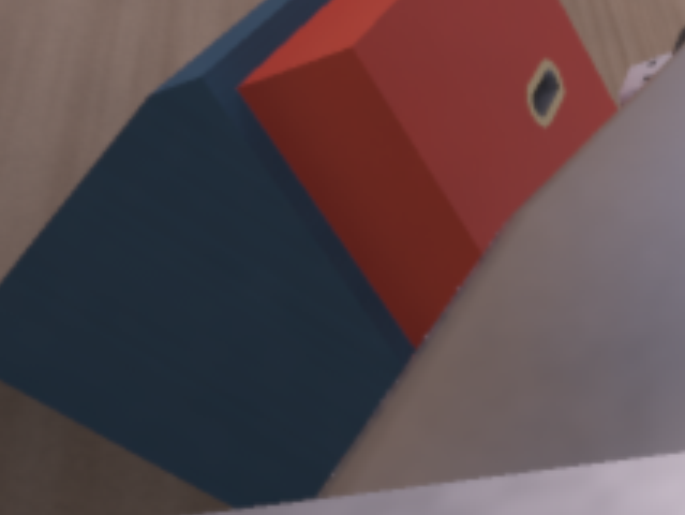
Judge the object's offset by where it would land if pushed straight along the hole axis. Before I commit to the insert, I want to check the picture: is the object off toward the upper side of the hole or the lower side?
It's off toward the lower side in the picture.
